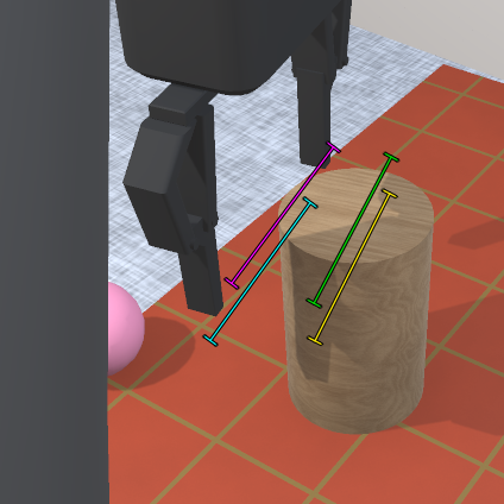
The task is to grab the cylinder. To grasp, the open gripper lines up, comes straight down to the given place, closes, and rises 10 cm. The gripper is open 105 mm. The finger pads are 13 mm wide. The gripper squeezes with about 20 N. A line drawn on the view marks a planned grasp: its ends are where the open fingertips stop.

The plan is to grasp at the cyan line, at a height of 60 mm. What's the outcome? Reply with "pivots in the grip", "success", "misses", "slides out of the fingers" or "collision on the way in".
misses
